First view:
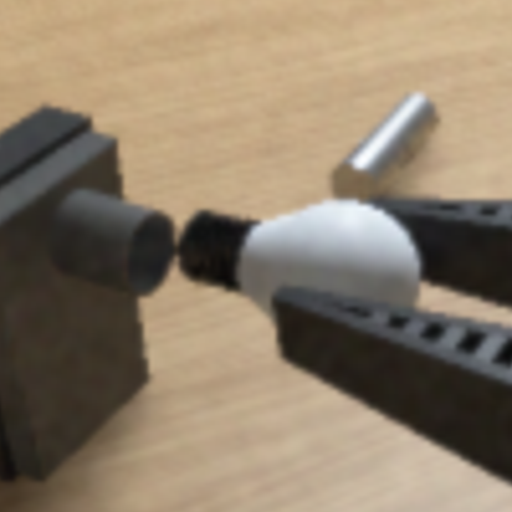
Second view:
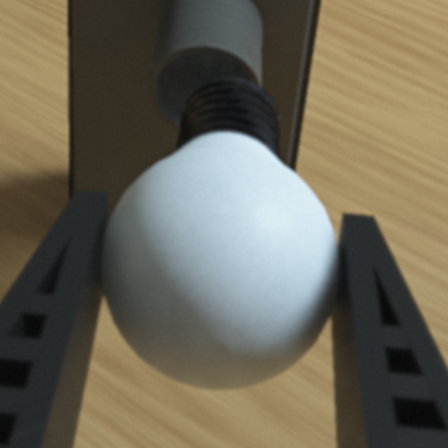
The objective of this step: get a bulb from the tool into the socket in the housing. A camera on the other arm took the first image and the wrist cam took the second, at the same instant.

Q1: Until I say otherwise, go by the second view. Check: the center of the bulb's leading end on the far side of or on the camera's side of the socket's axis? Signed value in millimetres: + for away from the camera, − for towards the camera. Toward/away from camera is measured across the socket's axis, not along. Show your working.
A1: The second view: leading end at [230, 116], socket at [204, 93]
The first view: leading end at [197, 244], socket at [150, 254]
Let g be the gap along the axis, d the offset away from the second view's camera, and s the offset to the right in the second view
s ≈ 4.9 mm
In the second view it looks 3.6 mm out along the axis: 0.59 g + 0.81 d - 0.02 s = 3.6
In the first view it looks 9.3 mm out along the axis: 0.84 g + 0.36 d + 0.42 s = 9.3
Solving: g = 9.7 mm, d = -2.5 mm
=> -2.5
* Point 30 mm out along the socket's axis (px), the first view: [263, 289]
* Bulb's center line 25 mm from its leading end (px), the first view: [292, 268]
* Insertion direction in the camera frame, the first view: [-0.87, -0.25, 0.43]
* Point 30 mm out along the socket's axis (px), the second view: [193, 206]
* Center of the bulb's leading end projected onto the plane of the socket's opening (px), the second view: [232, 83]
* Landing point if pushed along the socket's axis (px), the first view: [162, 234]
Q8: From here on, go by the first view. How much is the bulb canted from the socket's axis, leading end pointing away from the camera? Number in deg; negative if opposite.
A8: 3
